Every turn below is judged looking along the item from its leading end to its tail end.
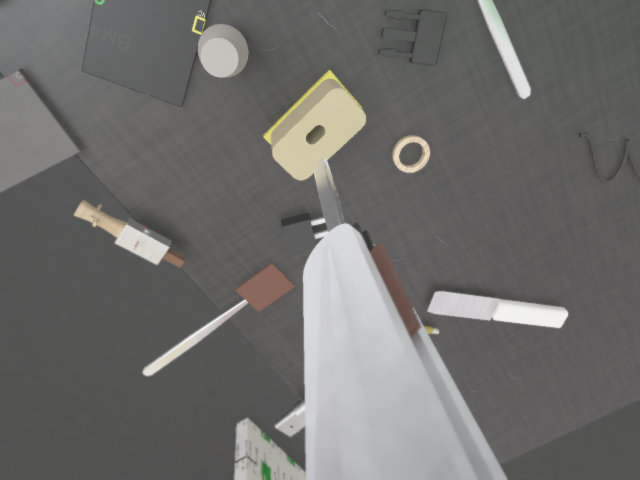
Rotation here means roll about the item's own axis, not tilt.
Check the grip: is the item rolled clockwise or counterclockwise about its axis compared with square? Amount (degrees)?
7° clockwise
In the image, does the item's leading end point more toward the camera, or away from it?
away
